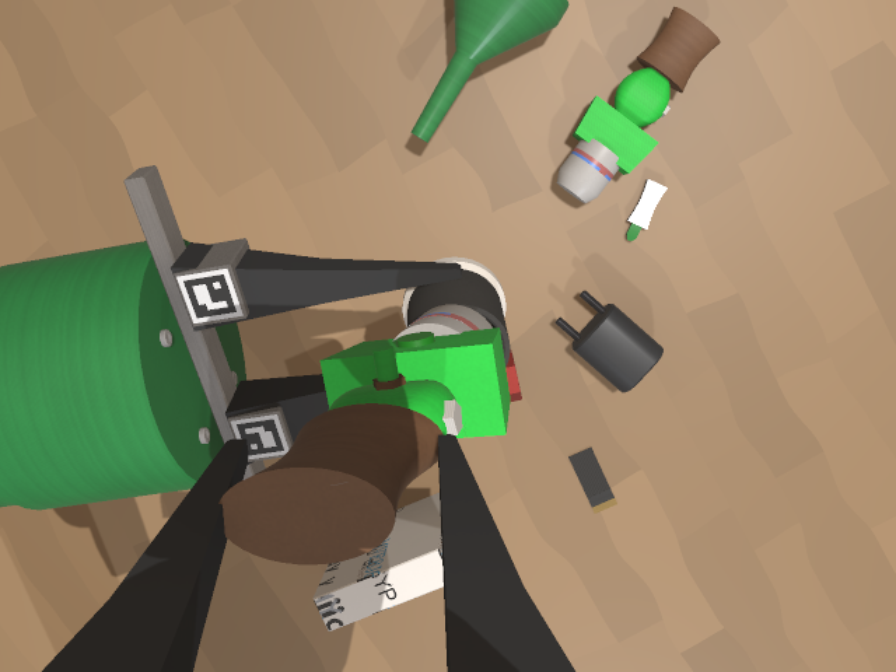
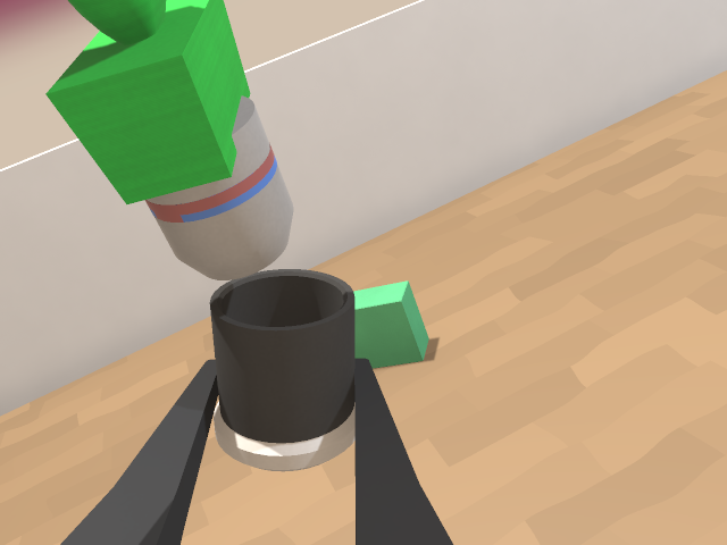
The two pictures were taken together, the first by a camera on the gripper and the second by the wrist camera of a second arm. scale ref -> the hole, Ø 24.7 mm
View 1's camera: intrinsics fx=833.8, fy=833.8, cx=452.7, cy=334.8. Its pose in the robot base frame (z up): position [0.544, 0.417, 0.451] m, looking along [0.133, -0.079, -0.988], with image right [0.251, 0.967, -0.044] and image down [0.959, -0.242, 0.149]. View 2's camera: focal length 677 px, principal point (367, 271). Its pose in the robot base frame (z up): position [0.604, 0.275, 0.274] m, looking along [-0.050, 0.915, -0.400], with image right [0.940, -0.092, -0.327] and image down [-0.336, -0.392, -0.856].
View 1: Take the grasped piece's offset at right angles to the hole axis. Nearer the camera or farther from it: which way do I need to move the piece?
Farther from it.

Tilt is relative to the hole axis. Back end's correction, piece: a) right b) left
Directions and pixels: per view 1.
a

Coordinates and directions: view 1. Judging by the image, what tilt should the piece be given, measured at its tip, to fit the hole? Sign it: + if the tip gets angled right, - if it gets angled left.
-15°

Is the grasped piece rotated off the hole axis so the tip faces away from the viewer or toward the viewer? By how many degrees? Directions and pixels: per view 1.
15 degrees away

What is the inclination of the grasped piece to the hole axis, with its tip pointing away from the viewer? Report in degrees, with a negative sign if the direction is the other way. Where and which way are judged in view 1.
15

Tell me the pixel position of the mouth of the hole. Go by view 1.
(458, 351)

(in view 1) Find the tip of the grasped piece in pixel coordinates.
(458, 344)

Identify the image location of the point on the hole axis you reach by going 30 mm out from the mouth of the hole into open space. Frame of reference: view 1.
(464, 409)

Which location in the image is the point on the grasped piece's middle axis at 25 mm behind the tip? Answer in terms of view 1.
(434, 371)

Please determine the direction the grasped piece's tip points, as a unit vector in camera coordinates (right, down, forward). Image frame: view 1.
[0.24, -0.24, 0.94]

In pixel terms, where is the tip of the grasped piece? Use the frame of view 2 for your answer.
(244, 250)

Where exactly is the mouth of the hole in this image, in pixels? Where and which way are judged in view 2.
(283, 296)

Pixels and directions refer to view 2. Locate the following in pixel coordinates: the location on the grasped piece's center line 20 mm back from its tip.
(204, 162)

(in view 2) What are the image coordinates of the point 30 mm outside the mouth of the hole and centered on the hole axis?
(276, 149)

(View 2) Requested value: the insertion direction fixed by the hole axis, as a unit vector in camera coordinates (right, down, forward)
[-0.01, 0.92, 0.39]

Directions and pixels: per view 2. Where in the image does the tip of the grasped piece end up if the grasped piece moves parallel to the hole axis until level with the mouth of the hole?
(247, 295)

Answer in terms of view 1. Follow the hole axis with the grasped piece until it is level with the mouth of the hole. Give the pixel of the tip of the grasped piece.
(457, 327)
